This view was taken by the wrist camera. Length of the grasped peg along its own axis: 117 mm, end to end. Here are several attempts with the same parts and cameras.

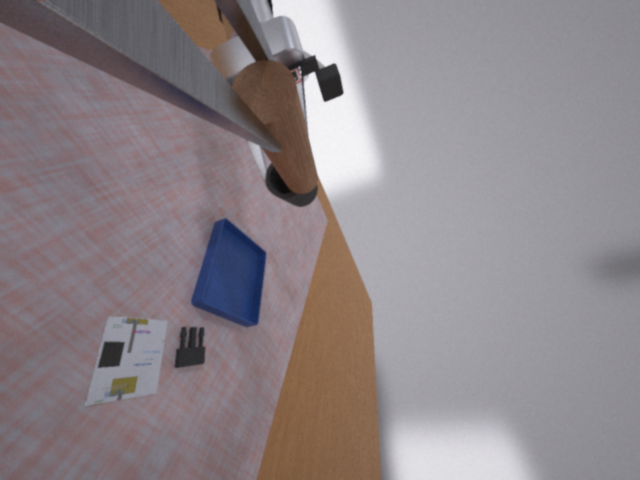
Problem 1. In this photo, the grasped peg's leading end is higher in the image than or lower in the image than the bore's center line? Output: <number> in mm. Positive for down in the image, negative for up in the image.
2
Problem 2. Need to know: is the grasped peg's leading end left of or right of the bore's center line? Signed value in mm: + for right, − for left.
18
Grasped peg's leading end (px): [301, 177]

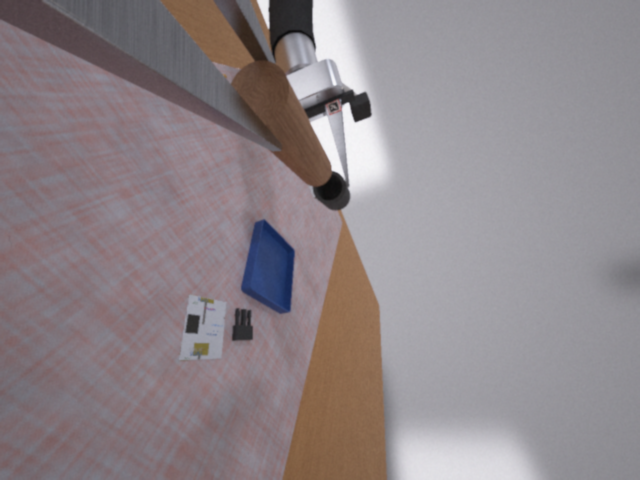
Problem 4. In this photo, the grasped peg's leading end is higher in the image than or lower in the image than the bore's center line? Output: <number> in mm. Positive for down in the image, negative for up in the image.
0
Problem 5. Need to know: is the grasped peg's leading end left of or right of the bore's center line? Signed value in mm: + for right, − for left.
0
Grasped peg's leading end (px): [315, 169]

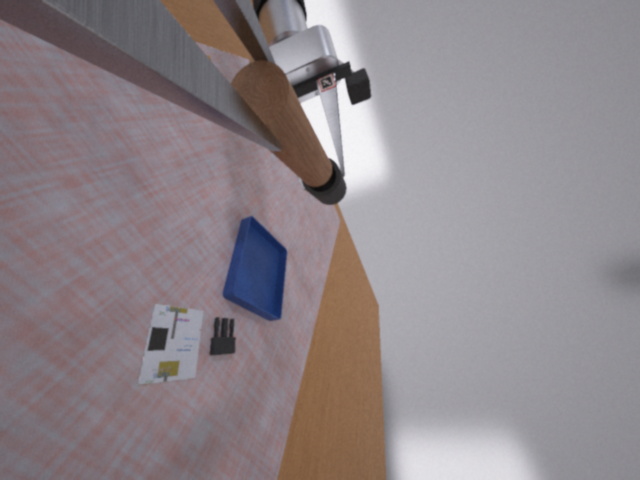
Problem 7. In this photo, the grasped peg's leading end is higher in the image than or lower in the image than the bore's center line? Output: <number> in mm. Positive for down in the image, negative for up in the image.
0
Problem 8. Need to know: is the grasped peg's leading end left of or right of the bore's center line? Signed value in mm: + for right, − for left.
0
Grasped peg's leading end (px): [315, 169]

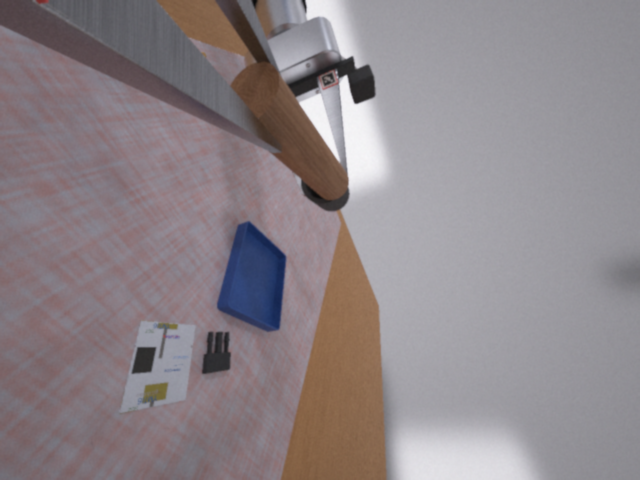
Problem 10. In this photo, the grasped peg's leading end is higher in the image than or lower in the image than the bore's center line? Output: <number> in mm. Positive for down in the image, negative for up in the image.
3
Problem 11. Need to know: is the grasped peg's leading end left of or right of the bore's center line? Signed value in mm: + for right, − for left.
11
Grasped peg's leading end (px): [332, 183]

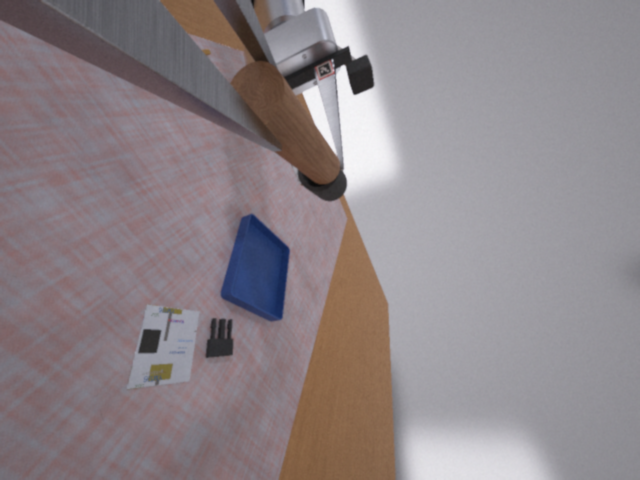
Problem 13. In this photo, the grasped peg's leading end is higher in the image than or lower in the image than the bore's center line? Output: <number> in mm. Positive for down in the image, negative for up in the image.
-1
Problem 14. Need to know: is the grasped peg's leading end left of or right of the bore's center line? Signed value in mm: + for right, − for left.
7
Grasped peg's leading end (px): [323, 167]

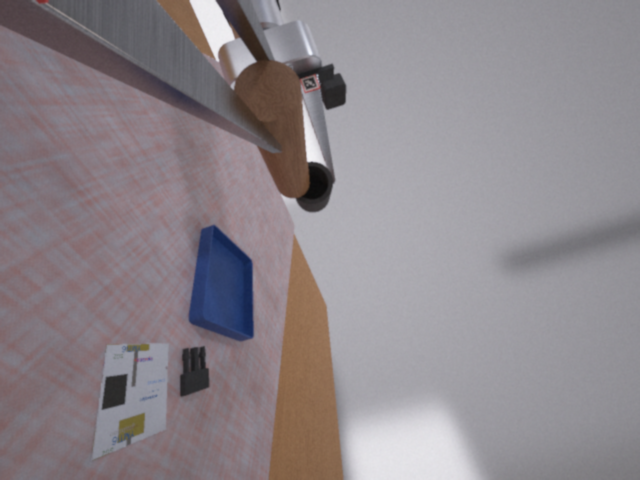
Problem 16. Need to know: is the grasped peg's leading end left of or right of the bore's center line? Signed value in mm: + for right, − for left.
-18
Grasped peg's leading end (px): [292, 182]
